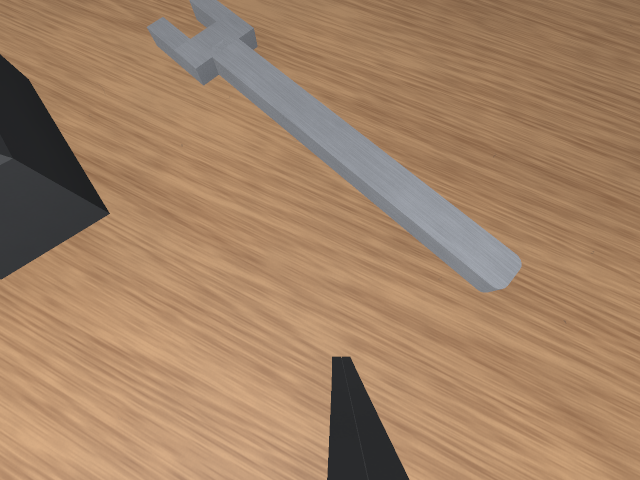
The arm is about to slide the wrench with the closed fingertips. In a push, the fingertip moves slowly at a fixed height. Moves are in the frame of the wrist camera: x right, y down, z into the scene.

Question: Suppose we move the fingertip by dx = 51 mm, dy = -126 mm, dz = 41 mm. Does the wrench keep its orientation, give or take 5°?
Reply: No
